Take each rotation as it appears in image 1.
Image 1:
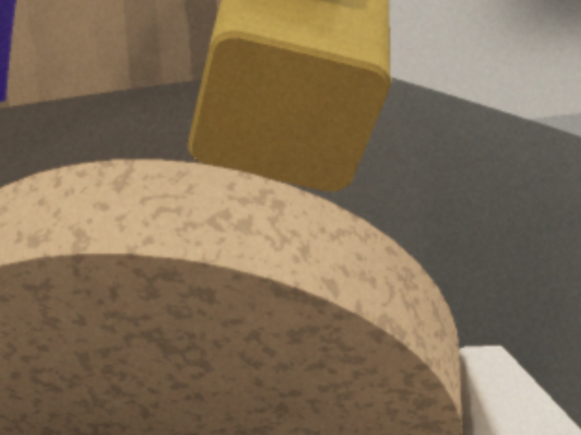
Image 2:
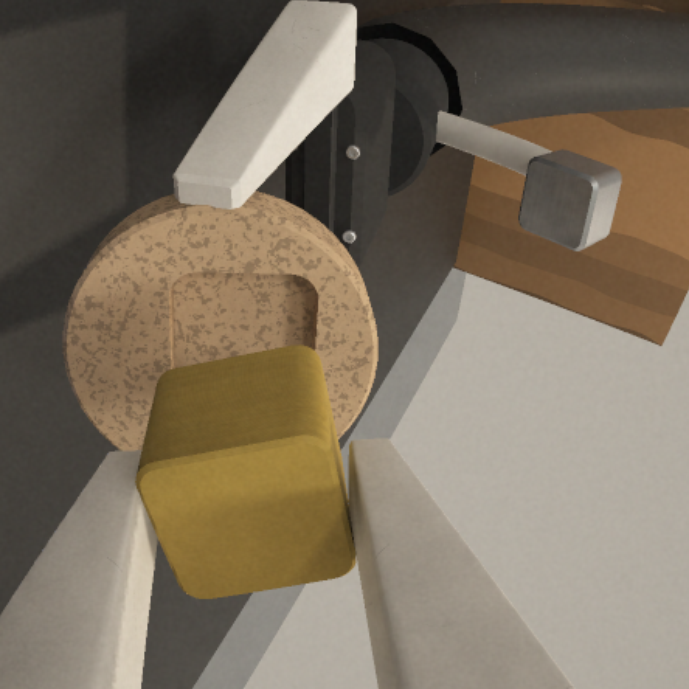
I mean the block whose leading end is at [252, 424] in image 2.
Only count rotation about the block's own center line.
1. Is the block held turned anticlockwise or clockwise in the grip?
Clockwise

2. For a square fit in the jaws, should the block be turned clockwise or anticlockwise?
Anticlockwise

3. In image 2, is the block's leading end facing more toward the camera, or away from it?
Away
